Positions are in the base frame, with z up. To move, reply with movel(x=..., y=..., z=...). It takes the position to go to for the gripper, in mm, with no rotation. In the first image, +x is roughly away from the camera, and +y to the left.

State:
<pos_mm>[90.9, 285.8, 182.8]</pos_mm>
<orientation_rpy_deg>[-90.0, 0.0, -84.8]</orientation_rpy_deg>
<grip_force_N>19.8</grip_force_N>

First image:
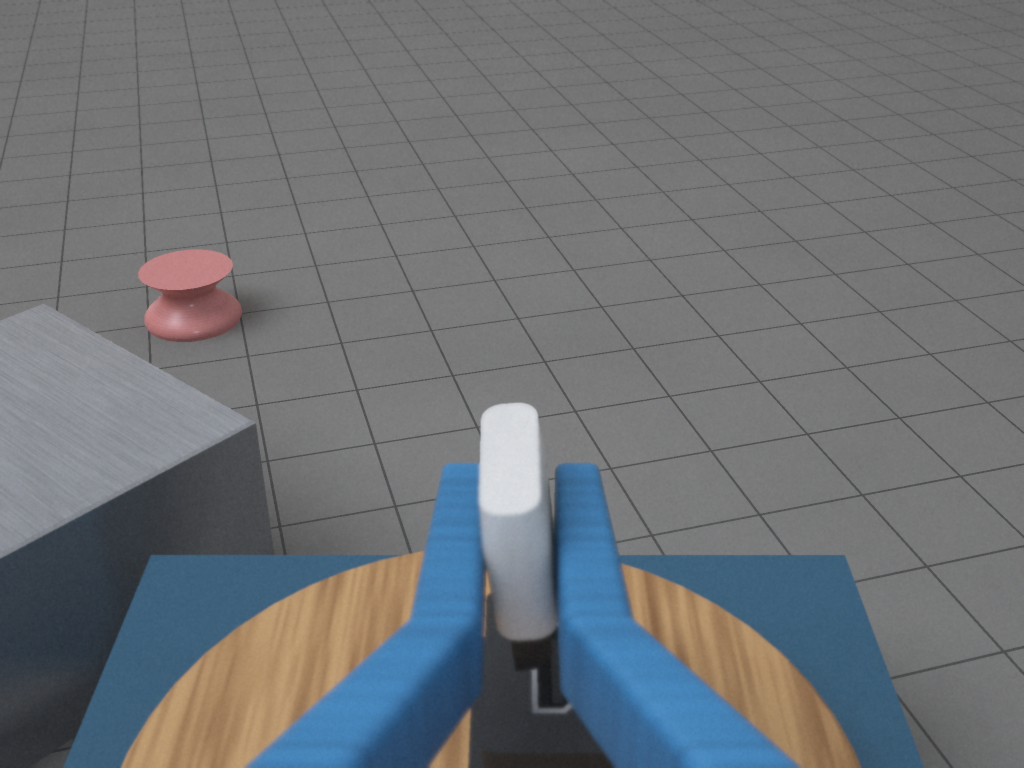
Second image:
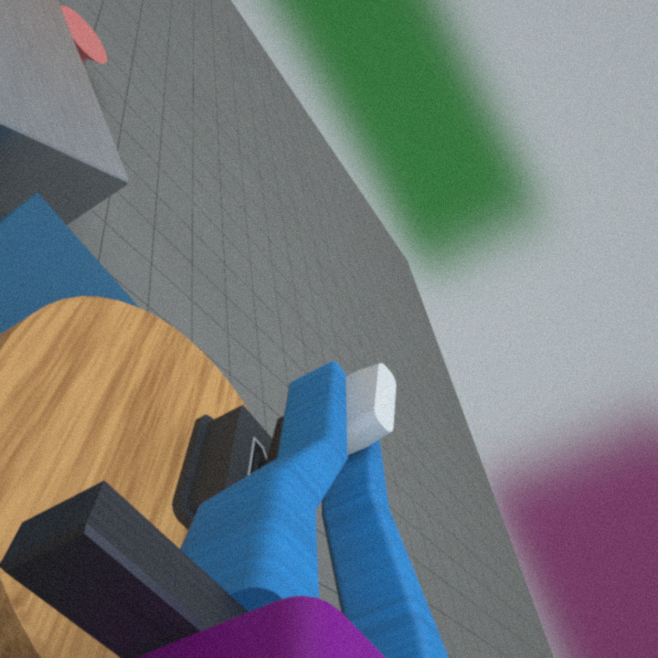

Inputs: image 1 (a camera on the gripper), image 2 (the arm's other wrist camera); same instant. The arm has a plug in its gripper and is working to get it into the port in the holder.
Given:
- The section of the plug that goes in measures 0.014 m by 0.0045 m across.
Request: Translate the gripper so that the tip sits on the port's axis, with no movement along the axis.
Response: movel(x=91.3, y=282.8, z=182.8)

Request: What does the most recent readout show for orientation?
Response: [-90.0, 0.0, -84.8]

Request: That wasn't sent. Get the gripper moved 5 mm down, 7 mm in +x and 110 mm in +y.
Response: movel(x=97.9, y=395.8, z=177.8)
